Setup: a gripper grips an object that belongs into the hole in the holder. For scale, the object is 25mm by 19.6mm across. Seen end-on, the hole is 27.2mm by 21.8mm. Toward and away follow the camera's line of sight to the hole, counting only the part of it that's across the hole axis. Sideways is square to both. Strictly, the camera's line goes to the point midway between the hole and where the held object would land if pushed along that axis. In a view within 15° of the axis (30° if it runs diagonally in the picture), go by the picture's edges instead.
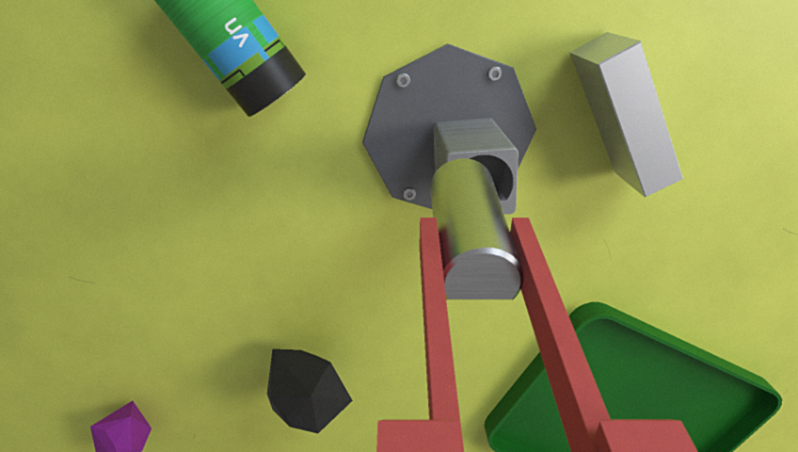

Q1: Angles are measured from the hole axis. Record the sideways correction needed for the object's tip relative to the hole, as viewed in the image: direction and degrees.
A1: Left, 5.3°
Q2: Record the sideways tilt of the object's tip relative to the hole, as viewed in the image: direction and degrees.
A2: Right, 5.3°
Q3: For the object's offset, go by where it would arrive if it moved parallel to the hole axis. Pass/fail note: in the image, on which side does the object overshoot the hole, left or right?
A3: Left
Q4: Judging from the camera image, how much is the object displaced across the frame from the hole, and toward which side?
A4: 8.0 mm toward the left
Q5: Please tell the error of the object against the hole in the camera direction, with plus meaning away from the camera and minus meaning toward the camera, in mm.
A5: -10.5 mm
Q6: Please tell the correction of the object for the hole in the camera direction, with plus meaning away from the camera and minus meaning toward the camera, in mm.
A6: +10.5 mm
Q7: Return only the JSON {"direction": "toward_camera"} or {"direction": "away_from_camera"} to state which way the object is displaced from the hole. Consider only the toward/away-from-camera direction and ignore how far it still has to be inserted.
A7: {"direction": "toward_camera"}
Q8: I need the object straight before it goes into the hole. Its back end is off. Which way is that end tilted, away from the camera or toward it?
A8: Away from the camera.
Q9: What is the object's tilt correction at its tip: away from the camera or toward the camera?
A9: The tip needs 4.0° away from the camera.
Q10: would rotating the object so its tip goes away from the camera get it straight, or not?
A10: yes
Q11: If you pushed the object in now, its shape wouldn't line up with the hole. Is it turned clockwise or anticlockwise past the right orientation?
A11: It's turned clockwise past it.
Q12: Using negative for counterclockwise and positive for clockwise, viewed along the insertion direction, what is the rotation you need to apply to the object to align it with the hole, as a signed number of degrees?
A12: -3.4°
